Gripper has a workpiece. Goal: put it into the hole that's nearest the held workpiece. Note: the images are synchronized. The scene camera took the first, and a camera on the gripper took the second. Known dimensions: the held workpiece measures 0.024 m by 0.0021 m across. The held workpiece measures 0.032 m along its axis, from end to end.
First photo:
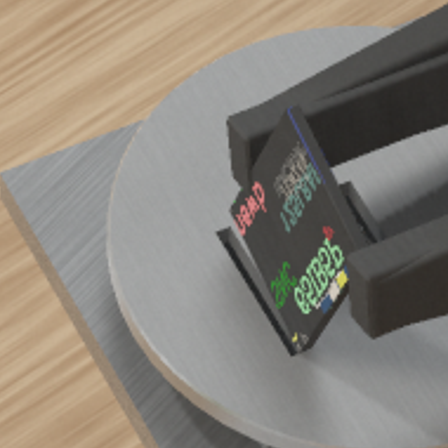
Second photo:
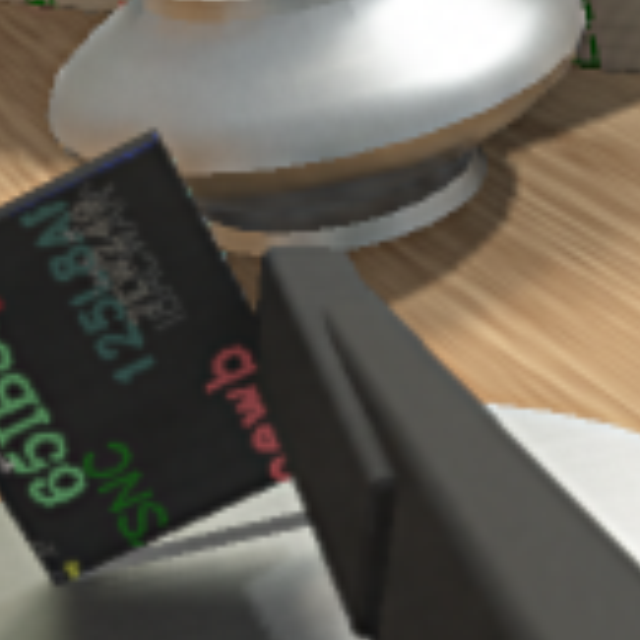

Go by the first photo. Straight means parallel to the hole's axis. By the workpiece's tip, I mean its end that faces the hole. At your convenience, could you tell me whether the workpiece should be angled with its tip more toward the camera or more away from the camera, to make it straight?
Toward

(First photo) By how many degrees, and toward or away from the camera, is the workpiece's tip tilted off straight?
9 degrees, away from the camera.

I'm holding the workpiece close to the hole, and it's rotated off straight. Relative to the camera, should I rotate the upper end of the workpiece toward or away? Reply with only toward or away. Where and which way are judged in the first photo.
away

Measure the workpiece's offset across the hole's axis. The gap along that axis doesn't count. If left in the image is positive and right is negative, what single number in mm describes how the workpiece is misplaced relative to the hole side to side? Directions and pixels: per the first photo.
-1.2 mm

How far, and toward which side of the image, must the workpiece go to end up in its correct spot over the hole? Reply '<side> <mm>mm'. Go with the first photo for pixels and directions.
left 1.2mm

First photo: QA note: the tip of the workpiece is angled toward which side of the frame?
Left
